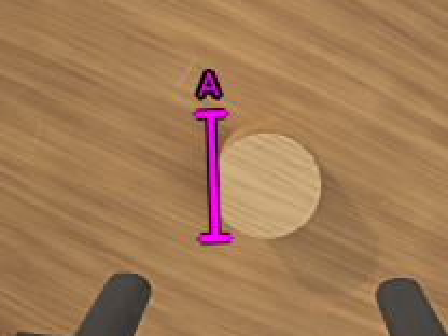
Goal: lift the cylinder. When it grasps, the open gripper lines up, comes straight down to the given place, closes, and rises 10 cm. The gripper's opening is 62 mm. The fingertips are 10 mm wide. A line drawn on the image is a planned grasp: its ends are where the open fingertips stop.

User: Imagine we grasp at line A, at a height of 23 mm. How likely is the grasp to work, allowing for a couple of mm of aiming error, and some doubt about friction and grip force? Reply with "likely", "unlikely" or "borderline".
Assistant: unlikely
